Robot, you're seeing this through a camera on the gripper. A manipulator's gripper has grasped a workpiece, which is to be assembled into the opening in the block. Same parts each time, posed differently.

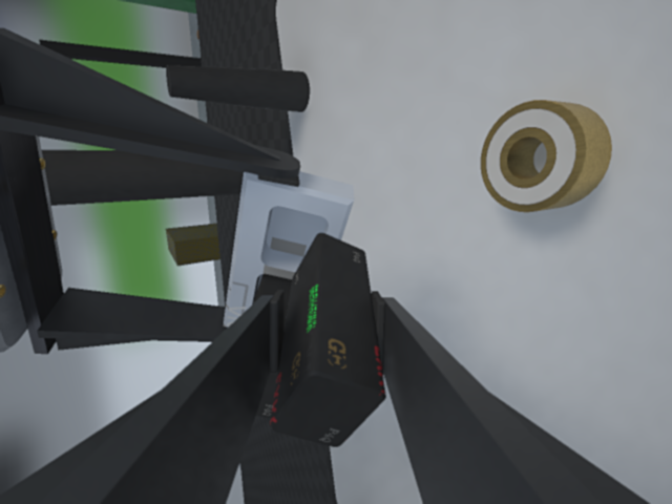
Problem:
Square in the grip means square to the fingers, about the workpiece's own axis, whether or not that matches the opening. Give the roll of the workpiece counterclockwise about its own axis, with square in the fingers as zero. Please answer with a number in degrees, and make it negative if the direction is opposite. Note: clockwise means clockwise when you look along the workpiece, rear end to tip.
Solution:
-26
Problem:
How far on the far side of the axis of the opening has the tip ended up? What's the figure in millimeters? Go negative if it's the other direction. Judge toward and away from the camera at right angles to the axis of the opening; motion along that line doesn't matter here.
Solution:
0.7
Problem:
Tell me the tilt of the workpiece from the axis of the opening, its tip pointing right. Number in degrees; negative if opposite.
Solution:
-2
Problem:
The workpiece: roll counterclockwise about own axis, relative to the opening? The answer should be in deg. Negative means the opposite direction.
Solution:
-12
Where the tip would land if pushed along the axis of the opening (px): (329, 249)
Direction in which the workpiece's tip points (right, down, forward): [-0.01, -0.55, 0.84]

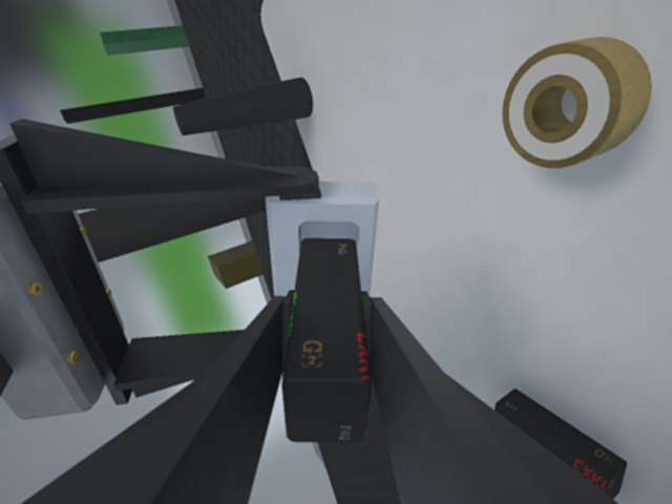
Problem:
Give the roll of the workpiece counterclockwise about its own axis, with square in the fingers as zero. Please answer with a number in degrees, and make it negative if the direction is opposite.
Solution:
0
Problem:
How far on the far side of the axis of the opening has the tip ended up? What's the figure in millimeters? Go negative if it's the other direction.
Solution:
0.0
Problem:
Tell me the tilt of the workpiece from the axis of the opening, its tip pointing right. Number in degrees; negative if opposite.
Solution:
0
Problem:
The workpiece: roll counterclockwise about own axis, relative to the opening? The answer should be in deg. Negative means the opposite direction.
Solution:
0
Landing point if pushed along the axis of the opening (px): (328, 253)
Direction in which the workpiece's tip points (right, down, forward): [-0.01, -0.55, 0.84]

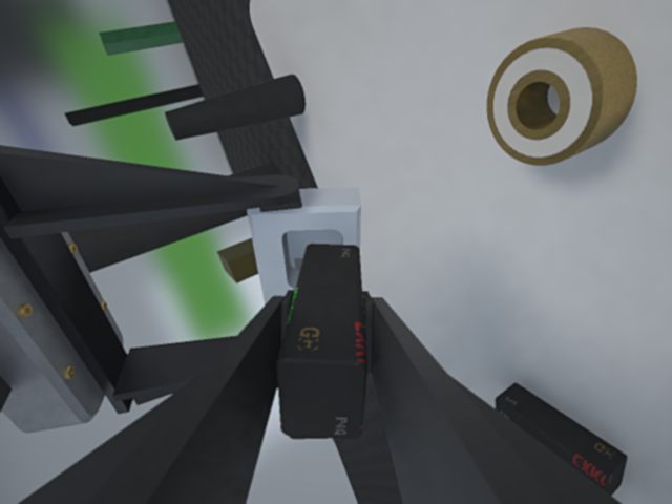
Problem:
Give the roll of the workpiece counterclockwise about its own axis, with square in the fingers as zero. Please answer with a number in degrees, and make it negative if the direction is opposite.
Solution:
0
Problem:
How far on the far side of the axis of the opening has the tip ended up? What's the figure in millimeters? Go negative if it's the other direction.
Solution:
0.4
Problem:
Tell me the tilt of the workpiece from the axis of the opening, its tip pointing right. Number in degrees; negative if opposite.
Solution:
3
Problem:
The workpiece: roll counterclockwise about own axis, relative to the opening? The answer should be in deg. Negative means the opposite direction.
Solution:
-3
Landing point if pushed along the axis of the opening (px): (332, 262)
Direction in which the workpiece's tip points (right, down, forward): [0.03, -0.44, 0.90]

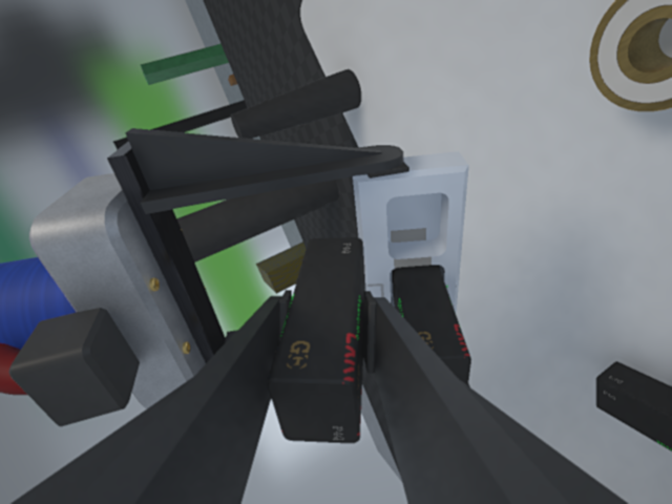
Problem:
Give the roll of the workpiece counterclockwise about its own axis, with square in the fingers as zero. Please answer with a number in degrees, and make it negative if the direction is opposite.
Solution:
7
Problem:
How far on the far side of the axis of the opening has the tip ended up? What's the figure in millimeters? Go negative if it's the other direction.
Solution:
3.5
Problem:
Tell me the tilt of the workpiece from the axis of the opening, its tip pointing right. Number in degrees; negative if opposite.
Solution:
3
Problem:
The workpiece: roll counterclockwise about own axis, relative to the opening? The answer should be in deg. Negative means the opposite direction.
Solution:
-2
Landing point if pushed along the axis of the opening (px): (339, 244)
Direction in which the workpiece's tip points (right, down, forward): [0.09, -0.55, 0.83]

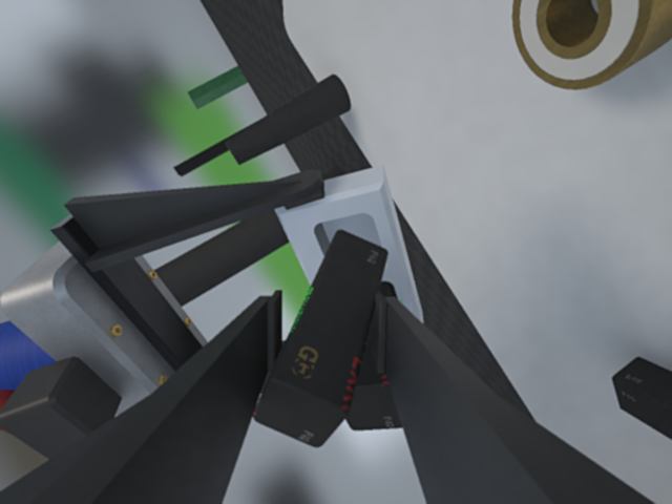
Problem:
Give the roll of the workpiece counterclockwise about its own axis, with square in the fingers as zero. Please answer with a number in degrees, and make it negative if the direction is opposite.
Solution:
-17
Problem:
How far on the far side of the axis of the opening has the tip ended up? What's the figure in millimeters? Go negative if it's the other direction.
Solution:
0.2
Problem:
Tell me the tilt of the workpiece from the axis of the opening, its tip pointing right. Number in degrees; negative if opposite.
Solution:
8
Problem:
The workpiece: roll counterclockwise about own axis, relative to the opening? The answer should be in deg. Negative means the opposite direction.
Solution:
-37
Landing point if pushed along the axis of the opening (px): (353, 249)
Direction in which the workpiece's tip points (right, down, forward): [0.26, -0.60, 0.75]

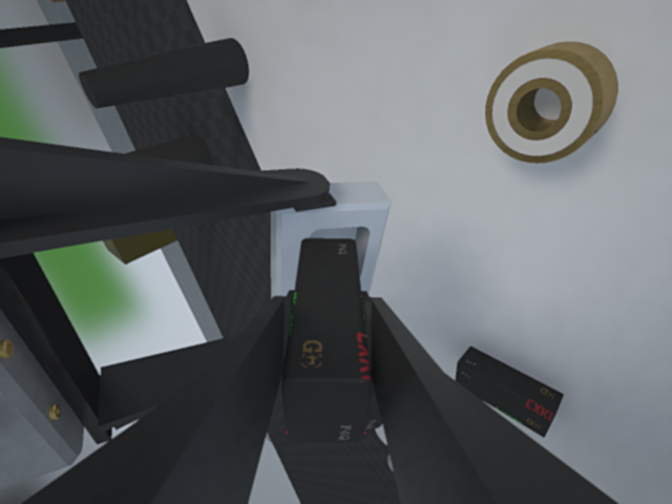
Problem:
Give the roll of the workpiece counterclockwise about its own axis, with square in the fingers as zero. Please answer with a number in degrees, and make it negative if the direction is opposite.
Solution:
0
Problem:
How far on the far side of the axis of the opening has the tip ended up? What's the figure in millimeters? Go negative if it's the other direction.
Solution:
-1.3
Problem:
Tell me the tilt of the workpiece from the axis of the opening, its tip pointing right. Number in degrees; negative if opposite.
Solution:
12
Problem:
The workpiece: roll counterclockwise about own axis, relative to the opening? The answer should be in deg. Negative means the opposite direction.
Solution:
4
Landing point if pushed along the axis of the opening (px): (326, 259)
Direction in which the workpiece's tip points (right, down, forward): [-0.01, -0.55, 0.84]

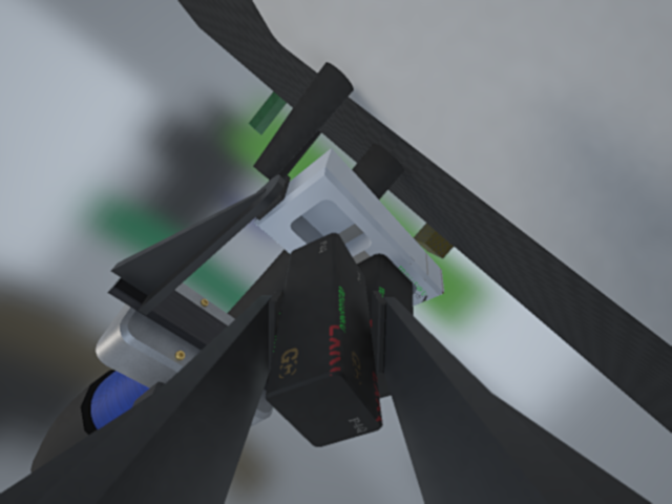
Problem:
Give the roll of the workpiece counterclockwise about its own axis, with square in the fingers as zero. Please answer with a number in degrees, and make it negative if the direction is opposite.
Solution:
29
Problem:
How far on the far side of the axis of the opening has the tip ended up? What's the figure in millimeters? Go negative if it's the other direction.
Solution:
1.6
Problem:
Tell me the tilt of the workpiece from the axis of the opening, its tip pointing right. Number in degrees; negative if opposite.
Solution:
-7
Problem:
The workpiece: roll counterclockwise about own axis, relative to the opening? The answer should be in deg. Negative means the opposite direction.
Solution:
-14
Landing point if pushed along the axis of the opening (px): (334, 238)
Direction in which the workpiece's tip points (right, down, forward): [-0.01, -0.55, 0.84]
